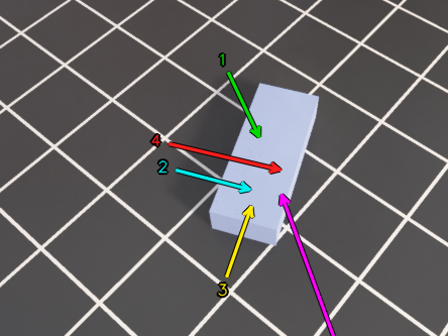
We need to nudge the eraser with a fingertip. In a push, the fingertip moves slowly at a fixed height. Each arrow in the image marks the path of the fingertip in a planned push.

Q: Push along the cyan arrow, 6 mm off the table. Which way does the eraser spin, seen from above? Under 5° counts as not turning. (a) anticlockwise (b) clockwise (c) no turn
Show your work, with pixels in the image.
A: The push goes from (176, 170) to (249, 189).
In the image, it goes mostly right.
The center of mass is at (267, 160).
The push's line passes below the center of mass.
Pushing right, below the center of mass, turns it counterclockwise.
Answer: a
